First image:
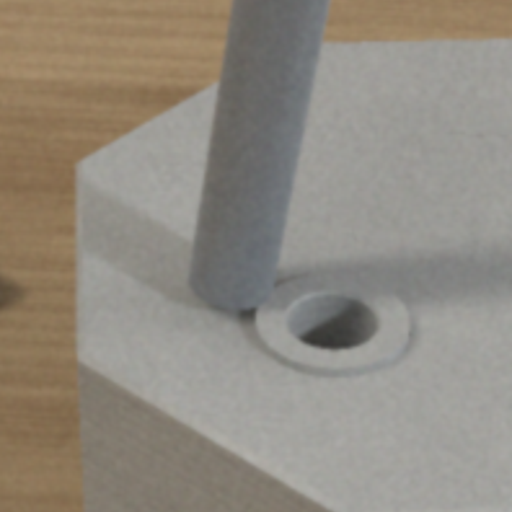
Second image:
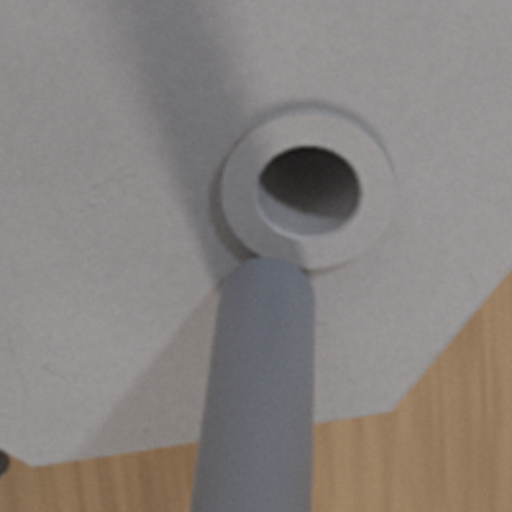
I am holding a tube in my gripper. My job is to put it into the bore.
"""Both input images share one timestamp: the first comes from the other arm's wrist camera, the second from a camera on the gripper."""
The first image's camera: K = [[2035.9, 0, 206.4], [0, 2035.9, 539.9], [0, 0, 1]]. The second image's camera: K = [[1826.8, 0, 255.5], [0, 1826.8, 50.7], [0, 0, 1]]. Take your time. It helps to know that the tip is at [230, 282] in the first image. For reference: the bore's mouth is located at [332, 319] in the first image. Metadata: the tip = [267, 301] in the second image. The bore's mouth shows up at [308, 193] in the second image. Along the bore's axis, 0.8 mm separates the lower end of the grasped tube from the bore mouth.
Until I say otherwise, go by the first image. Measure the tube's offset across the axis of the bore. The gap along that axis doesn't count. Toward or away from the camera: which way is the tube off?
Away from the camera
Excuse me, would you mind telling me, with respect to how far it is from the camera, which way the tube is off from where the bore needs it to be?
Too far from the camera
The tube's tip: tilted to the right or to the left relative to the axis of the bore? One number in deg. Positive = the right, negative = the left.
-7
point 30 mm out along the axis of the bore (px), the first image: [347, 70]
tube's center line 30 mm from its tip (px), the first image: [274, 38]
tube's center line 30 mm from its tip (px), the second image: [255, 459]
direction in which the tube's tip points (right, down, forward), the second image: [0.04, -0.29, 0.96]
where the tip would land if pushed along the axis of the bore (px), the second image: [267, 297]
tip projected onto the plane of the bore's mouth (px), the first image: [230, 288]
